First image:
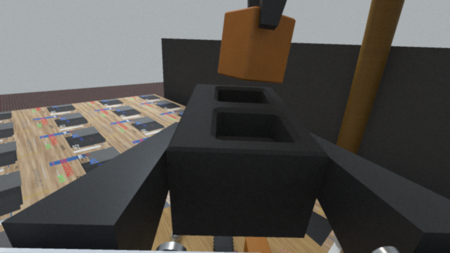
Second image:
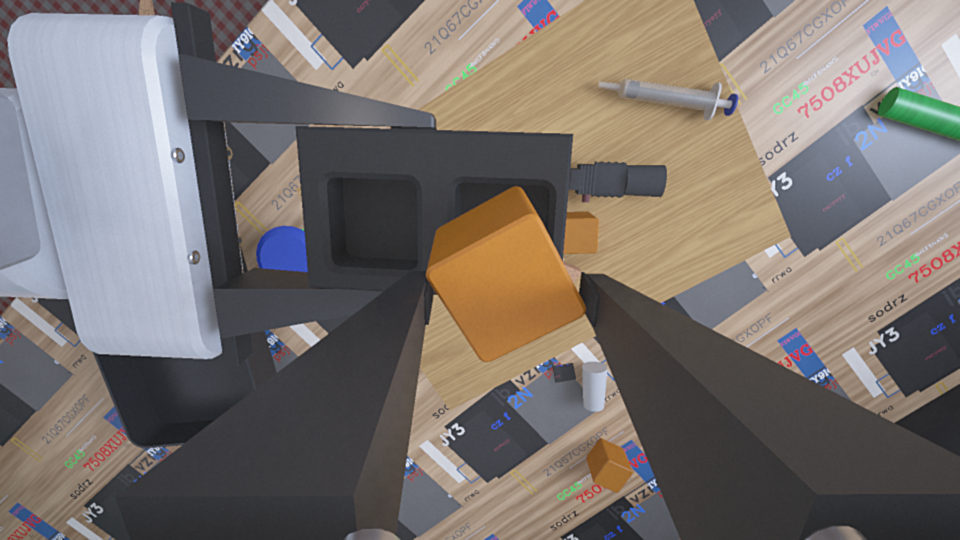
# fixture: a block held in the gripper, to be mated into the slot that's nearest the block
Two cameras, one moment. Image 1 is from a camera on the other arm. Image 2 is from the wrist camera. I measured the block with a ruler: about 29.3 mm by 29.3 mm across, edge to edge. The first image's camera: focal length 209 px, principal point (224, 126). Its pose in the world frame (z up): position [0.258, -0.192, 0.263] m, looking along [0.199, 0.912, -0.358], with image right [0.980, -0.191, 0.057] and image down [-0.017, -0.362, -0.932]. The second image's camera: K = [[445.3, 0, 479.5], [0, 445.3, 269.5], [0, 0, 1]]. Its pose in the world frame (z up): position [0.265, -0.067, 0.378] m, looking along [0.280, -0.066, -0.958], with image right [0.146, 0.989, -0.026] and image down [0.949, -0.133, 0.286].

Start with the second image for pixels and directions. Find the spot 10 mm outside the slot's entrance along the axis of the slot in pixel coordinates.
(498, 238)
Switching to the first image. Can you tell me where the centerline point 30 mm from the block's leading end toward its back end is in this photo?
(258, 23)
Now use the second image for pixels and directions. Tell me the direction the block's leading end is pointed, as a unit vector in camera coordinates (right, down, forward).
[-0.03, -0.36, 0.93]
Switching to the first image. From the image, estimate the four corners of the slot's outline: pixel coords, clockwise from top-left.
(218, 86), (262, 88), (272, 102), (217, 100)
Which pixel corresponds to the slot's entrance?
(242, 93)
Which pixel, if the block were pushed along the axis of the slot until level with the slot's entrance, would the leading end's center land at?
(247, 93)
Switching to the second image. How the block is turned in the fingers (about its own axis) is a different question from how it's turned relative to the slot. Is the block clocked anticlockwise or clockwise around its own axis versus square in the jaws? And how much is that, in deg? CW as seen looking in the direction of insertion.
Anticlockwise, 30°
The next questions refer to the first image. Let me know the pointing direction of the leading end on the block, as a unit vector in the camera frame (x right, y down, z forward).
[-0.13, 0.94, 0.30]
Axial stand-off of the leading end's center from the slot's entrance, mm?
9.6 mm
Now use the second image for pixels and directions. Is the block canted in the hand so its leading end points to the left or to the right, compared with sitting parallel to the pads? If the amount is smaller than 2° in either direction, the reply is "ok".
ok
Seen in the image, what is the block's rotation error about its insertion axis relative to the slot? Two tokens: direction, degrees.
anticlockwise 30
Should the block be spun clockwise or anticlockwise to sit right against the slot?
clockwise
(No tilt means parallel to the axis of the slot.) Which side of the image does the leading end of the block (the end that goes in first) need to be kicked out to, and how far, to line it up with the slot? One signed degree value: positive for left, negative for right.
-7°
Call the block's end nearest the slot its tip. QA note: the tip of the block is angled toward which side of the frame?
Left
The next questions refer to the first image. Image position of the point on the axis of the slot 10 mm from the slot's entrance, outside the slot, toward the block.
(244, 77)
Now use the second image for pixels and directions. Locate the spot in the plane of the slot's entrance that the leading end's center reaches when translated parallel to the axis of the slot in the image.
(500, 241)
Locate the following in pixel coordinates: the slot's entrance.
(500, 232)
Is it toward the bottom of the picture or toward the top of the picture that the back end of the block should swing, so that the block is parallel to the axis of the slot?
Up
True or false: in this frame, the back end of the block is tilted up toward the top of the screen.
False
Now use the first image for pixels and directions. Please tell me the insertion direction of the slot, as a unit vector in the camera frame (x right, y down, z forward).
[-0.05, 0.90, 0.42]
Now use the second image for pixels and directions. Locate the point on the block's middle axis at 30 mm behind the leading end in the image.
(506, 287)
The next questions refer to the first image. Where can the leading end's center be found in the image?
(249, 78)
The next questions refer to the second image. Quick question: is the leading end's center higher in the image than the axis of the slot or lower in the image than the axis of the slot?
Lower
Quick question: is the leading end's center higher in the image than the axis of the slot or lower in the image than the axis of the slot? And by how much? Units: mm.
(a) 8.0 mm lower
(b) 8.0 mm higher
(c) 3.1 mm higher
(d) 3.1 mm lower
d
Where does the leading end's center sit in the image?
(498, 248)
